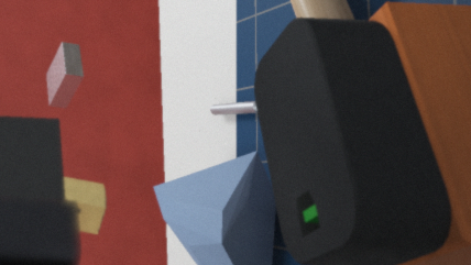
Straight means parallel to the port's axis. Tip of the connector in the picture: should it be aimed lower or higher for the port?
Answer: higher

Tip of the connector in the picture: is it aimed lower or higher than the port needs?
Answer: lower

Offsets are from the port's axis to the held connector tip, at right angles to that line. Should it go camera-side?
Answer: No.

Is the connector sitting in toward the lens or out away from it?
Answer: in

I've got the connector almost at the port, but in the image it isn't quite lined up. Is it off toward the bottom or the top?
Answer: bottom

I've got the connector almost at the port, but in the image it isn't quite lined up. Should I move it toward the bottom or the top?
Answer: top

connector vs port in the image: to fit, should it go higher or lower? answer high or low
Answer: high
